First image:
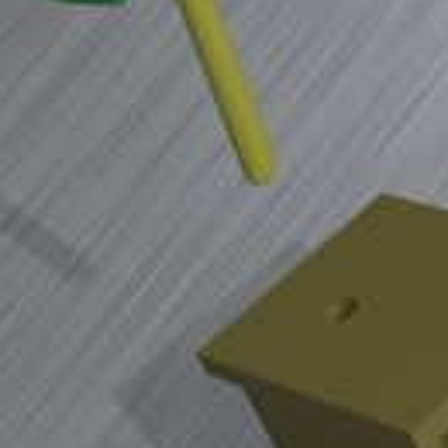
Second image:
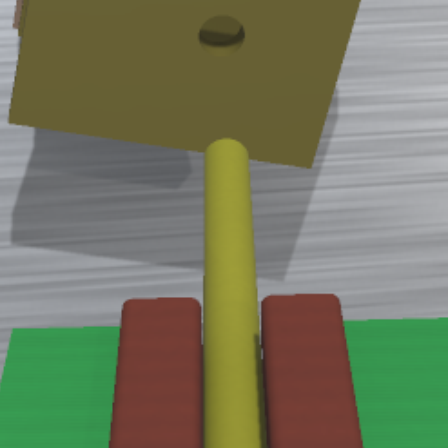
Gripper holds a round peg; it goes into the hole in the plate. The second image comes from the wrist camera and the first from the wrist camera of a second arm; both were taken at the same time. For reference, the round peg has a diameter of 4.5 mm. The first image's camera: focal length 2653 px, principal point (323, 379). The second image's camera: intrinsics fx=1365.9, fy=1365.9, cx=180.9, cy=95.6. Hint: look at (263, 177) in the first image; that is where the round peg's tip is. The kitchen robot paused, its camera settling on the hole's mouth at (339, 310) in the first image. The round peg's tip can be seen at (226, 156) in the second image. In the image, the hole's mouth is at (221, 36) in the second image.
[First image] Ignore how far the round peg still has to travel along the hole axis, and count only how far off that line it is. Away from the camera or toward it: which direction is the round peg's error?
Away from the camera.

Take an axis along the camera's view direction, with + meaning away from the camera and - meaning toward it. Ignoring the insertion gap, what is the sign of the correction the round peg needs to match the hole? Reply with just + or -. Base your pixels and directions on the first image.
-
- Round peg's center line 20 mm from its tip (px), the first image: (211, 42)
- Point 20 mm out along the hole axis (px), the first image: (277, 188)
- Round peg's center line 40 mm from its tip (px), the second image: (234, 411)
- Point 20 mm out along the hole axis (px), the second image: (238, 125)
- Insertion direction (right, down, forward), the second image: [-0.05, -0.48, 0.87]
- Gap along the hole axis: 21 mm
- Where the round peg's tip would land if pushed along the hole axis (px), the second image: (210, 60)
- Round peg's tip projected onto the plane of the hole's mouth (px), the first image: (327, 303)
